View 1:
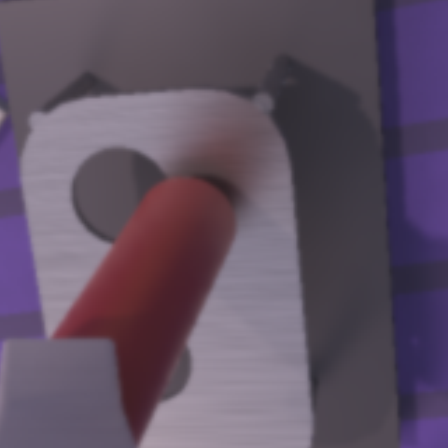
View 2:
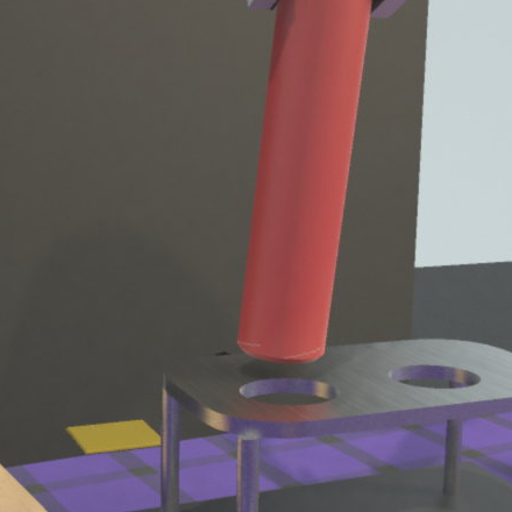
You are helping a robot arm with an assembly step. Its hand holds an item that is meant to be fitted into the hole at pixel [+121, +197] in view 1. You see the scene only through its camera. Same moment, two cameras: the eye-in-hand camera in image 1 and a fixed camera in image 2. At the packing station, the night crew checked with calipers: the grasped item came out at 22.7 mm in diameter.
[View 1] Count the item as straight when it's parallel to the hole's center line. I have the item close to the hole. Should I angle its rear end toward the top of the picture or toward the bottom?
Top
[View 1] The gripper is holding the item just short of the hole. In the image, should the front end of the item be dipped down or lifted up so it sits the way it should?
down
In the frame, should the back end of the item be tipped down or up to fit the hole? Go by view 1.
up
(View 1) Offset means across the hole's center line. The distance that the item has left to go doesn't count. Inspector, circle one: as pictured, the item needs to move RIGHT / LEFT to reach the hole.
Left
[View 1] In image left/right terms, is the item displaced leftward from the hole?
No
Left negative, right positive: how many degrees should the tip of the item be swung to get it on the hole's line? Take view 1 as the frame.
-3°
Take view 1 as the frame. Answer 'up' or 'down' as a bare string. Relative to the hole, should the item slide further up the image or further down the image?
up
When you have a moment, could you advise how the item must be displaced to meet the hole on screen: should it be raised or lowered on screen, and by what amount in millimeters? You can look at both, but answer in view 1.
Raised, 2.4 mm
